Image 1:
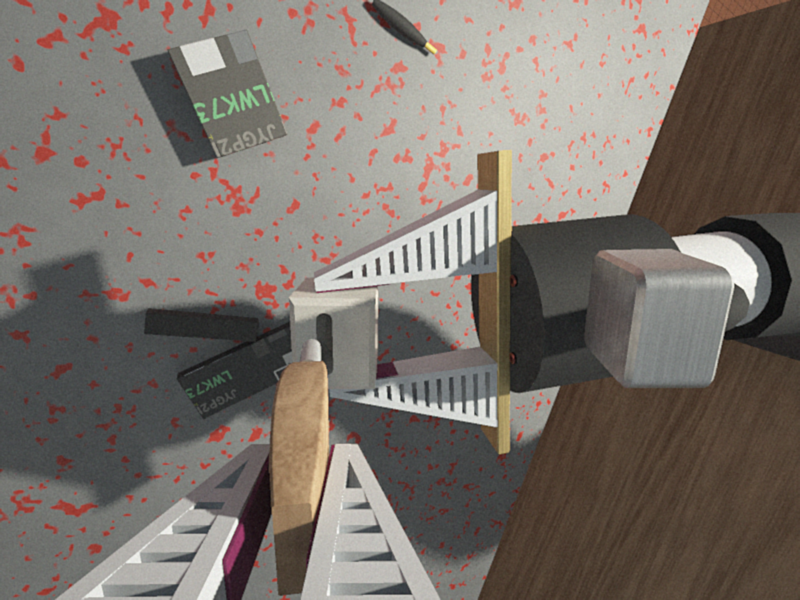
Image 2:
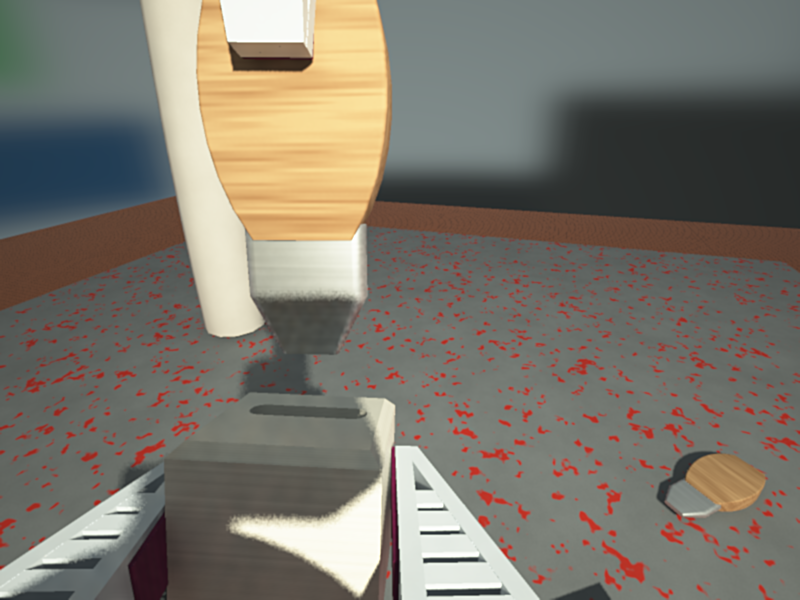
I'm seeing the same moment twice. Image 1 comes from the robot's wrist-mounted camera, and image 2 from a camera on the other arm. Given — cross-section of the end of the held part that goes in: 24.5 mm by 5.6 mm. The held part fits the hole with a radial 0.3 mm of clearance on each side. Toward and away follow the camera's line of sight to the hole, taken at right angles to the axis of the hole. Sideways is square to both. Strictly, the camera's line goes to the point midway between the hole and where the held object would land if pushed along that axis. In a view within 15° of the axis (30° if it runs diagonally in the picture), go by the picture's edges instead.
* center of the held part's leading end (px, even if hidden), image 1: (313, 358)
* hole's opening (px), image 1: (324, 344)
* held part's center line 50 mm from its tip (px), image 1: (304, 449)
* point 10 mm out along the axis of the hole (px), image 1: (320, 355)
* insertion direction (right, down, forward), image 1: [-0.03, -0.28, 0.96]
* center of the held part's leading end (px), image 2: (311, 352)
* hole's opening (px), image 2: (308, 411)
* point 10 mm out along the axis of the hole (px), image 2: (308, 365)
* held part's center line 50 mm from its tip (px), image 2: (299, 100)
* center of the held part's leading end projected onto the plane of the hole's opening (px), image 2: (310, 408)
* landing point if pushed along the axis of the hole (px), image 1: (319, 344)
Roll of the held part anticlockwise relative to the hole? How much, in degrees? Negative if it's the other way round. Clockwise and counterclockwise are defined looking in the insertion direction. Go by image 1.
0
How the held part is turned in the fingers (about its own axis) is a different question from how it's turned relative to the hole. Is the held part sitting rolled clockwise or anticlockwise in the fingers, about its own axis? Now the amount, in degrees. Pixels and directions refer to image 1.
clockwise, 1°
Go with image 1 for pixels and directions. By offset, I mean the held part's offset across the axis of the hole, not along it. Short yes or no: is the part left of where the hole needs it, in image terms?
Yes
